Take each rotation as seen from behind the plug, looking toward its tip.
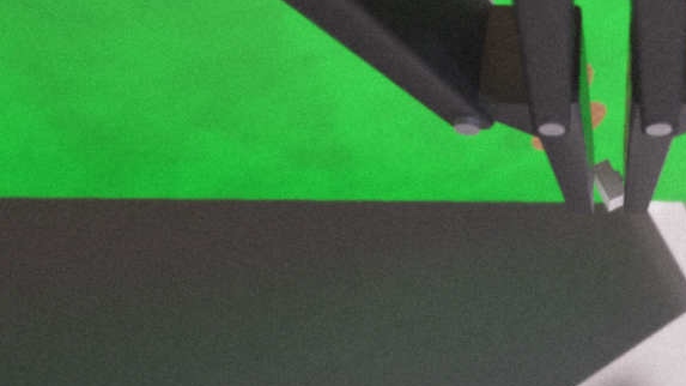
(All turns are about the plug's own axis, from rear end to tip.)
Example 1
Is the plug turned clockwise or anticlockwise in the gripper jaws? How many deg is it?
Anticlockwise, 28 deg
